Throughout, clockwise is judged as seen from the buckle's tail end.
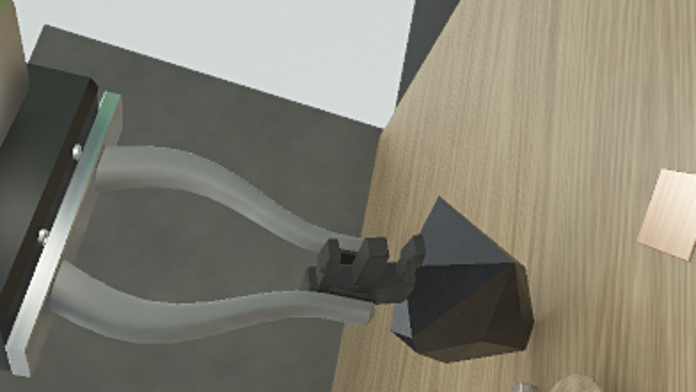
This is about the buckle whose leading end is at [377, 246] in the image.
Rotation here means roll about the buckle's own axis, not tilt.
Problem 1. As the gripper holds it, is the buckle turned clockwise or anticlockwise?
Clockwise
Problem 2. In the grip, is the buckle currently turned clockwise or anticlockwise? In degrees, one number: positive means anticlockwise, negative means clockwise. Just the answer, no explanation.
-15.9
